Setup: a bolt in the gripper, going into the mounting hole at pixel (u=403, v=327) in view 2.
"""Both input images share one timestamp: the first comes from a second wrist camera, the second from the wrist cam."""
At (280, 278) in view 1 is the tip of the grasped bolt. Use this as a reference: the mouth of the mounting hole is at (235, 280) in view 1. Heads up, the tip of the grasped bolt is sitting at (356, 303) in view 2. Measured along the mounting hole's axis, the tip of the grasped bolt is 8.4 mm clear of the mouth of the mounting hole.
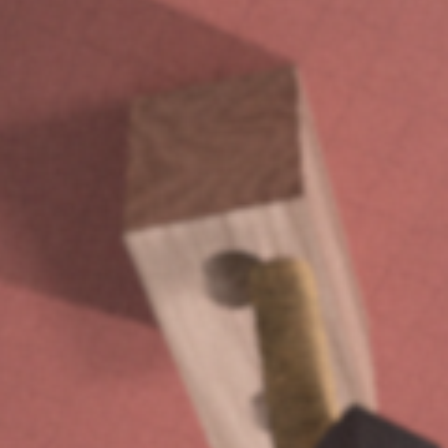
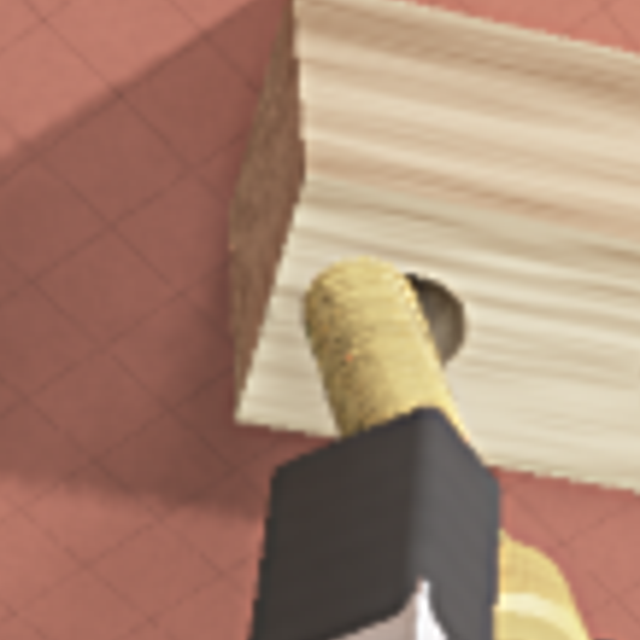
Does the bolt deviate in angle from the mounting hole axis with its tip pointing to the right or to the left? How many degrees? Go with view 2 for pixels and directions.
left, 8 degrees
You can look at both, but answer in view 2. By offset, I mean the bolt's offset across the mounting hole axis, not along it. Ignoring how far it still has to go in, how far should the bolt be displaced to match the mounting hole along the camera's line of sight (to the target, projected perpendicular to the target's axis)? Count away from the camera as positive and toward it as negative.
+8.4 mm
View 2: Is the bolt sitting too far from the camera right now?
No
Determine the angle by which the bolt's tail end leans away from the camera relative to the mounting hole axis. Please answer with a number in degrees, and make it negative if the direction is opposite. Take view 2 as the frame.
-1
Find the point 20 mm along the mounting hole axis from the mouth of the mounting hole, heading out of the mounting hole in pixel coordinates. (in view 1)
(236, 392)
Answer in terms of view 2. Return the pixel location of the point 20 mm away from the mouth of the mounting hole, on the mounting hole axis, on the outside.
(422, 497)
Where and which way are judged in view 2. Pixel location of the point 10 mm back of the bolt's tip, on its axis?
(385, 383)
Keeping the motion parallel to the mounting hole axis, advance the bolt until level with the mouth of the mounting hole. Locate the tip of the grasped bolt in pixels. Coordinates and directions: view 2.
(350, 235)
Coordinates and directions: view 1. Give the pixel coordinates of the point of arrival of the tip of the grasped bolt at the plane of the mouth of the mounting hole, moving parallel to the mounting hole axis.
(278, 232)
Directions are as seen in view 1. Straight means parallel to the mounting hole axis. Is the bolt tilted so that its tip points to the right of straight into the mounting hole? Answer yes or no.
no
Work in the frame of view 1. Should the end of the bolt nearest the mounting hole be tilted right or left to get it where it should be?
right
